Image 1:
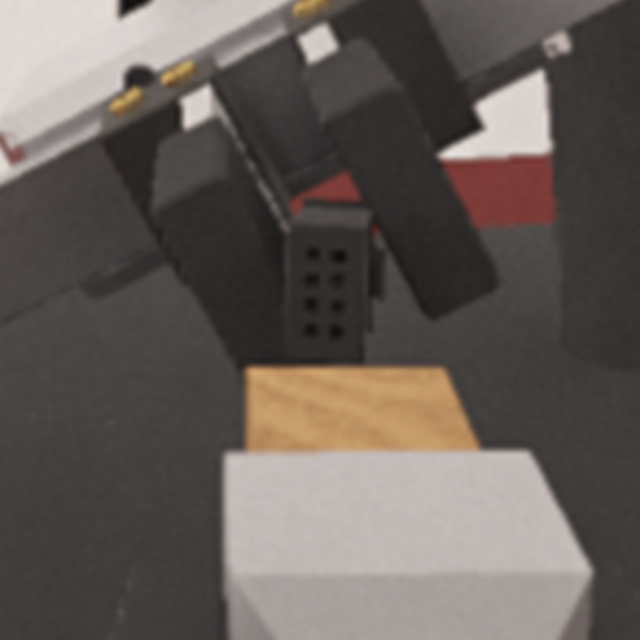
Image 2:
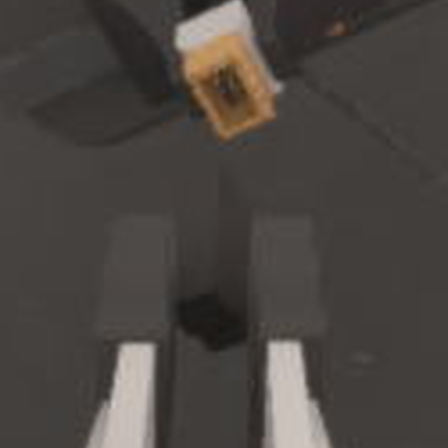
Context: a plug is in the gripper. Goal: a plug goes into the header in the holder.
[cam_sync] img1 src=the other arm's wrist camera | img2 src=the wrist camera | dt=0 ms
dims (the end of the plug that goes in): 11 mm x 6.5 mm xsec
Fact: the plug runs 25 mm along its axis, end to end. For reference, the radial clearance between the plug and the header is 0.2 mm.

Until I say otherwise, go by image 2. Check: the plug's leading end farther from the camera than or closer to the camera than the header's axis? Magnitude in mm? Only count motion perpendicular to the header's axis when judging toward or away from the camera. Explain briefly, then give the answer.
Image 2: tip at (218, 190), header at (229, 97)
Image 1: tip at (324, 293), header at (342, 492)
Let g be the gap along the axis, d the offset away from image 2's camera, and s the offset to the right in image 2
s ≈ -1.8 mm
In image 2 it looks 14.3 mm out along the axis: 0.43 g + 0.9 d + 0.01 s = 14.3
In image 1 it looks 14.8 mm out along the axis: 0.5 g - 0.84 d - 0.22 s = 14.8
Solving: g = 30.8 mm, d = 1.2 mm
So: Farther, 1.2 mm
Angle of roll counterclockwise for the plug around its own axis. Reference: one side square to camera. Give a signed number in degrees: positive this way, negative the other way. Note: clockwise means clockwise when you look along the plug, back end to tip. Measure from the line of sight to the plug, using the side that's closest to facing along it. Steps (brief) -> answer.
Across its tip, its midline runs from (200, 196) to (237, 183)
Square to the camera, that would run from (197, 189) to (239, 190)
So it's rolled about 31° counterclockwise
So: 31
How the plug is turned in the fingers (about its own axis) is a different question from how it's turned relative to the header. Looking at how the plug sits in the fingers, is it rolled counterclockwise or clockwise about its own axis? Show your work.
Across its tip, its midline runs from (200, 196) to (237, 183)
Square in the fingers, that would run from (197, 189) to (239, 190)
So it's rolled about 30° counterclockwise
So: Counterclockwise
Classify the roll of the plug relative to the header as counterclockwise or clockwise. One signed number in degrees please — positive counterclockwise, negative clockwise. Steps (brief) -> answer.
Across its tip, its midline runs from (200, 196) to (237, 183)
Matched to the header, that would run from (199, 196) to (237, 183)
So it's rolled about 1° counterclockwise
So: 1
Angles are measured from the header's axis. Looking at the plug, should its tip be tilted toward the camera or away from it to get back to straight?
away
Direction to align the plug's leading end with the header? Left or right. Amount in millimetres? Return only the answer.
Right, 1.8 mm
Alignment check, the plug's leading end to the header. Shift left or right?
Right
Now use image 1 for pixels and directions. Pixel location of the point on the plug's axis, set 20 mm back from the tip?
(335, 267)
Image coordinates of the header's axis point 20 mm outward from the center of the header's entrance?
(311, 347)
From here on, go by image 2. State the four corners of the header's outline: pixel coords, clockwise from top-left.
(197, 79), (232, 63), (260, 114), (226, 130)
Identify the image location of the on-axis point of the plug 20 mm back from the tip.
(213, 296)
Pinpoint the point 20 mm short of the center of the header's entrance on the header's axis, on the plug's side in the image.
(229, 150)
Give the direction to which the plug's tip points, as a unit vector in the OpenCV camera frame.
[-0.05, -0.63, 0.78]
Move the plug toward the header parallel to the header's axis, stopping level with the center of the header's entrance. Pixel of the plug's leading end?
(219, 102)
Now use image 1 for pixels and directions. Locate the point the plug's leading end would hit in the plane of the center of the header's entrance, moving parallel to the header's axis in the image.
(378, 494)
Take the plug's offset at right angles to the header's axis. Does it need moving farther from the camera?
No.
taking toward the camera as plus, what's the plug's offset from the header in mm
-0.6 mm
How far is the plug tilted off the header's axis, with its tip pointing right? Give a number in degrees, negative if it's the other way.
-5
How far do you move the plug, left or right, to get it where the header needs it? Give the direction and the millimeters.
2.0 mm left
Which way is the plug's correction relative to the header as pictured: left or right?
Left
